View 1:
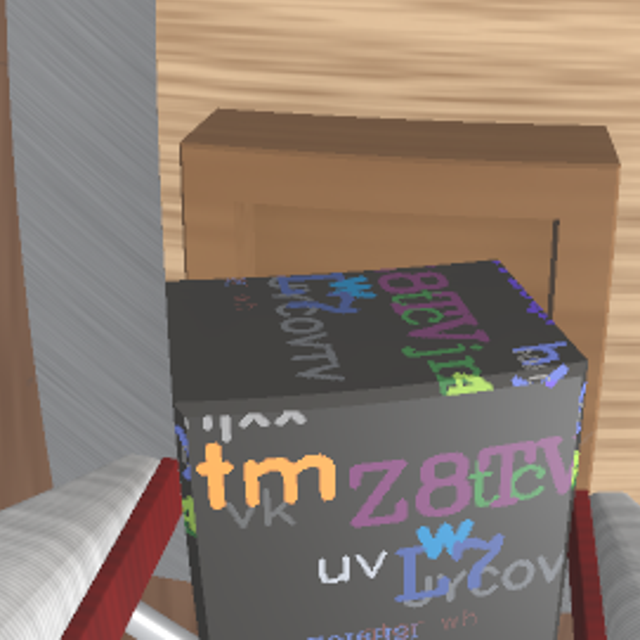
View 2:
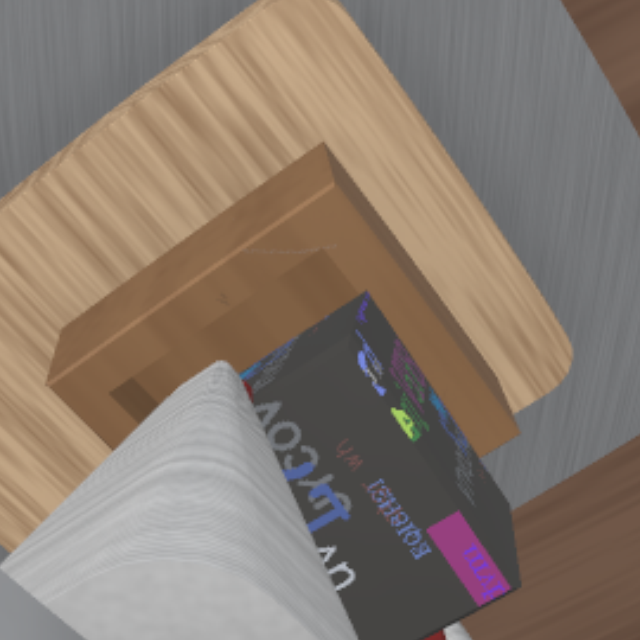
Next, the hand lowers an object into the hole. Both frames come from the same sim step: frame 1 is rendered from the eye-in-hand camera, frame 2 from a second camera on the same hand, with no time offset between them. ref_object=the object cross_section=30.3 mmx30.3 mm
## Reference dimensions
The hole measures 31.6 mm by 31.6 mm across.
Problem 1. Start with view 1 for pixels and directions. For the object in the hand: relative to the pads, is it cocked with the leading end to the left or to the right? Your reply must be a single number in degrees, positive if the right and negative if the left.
-19
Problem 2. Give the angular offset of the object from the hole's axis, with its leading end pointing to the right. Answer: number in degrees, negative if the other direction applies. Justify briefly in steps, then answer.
Leading end at (335, 411)
20 mm back along its center line: (384, 538)
If it were straight, that would be at (296, 539)
The difference has a component of 84.3 px to the right
At about 12.94 px/mm, that's 84.3 / 12.94 = 6.5 mm
Its back end leans asin(6.5 / 20) = 19° that way, so its leading end points to the left
Answer: -19
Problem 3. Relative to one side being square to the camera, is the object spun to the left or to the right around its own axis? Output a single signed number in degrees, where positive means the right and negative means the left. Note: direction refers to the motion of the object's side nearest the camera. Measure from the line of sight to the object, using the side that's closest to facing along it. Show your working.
Across its leading end, its midline runs from (184, 421) to (480, 394)
Square to the camera, that would run from (192, 454) to (476, 361)
So it's rolled about 16° to the right
Answer: 16
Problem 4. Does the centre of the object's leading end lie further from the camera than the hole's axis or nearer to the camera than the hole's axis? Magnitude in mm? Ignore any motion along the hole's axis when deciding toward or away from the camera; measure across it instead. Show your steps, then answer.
View 1: leading end at (335, 411), hole at (391, 356)
View 2: leading end at (332, 464), hole at (290, 412)
Let g be the gap along the axis, d the offset away from view 1's camera, and s the offset to the right in view 1
s ≈ -3.9 mm
In view 1 it looks 6.4 mm out along the axis: 0.49 g + 0.87 d + 0.03 s = 6.4
In view 2 it looks 6.6 mm out along the axis: 0.56 g - 0.27 d - 0.78 s = 6.6
Solving: g = 7.8 mm, d = 3.1 mm
Answer: Further, 3.1 mm
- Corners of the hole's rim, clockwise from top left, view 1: (233, 201), (559, 219), (538, 487), (245, 466)
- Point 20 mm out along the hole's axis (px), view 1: (367, 467)
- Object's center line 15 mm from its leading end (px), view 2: (316, 516)
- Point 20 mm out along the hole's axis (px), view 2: (300, 517)
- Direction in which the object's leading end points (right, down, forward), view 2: [0.17, -0.26, 0.95]
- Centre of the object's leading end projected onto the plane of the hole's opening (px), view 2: (326, 427)
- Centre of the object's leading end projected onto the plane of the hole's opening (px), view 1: (347, 372)
